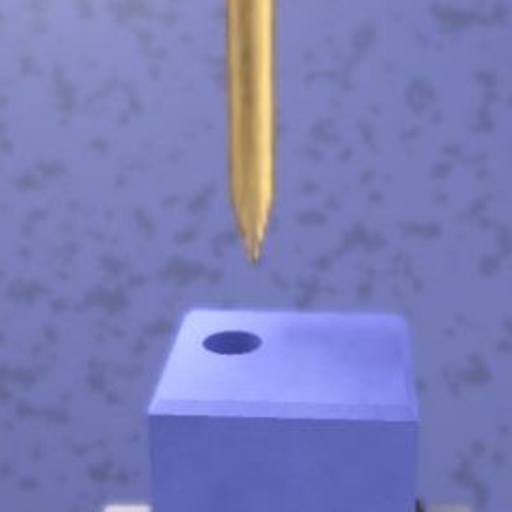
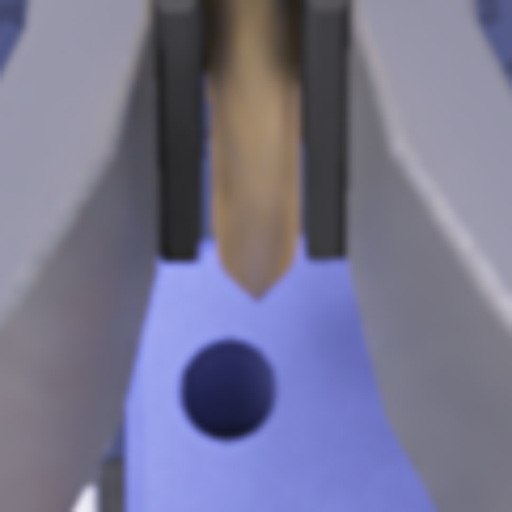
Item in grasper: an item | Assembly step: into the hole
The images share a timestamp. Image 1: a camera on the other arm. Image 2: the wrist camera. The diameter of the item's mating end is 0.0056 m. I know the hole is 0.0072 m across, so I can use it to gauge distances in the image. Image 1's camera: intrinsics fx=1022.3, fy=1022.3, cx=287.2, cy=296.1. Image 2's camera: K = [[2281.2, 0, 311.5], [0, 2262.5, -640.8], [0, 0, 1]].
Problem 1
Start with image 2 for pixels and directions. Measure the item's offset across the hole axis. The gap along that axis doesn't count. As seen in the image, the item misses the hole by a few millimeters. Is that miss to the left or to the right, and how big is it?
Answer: To the right, 2 mm
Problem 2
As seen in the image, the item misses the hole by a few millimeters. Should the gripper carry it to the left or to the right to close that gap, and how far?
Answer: To the left, 2 mm
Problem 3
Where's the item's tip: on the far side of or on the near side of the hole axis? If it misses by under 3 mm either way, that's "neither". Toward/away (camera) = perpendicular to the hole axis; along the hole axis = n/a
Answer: far side
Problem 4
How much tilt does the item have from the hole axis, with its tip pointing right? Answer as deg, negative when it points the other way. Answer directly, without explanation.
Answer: 0
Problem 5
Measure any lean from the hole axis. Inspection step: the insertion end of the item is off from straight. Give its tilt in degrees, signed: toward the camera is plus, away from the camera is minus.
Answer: 5°
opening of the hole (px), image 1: [232, 342]
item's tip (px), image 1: [252, 262]
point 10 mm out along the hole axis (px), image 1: [230, 264]
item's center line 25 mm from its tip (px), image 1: [250, 49]
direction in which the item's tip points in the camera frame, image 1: [0.00, 0.96, 0.28]
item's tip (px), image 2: [257, 296]
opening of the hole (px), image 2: [228, 389]
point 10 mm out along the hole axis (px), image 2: [226, 349]
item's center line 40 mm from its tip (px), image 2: [253, 24]
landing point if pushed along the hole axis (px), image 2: [257, 334]
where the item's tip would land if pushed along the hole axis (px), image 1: [253, 330]
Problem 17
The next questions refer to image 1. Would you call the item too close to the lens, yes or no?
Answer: No
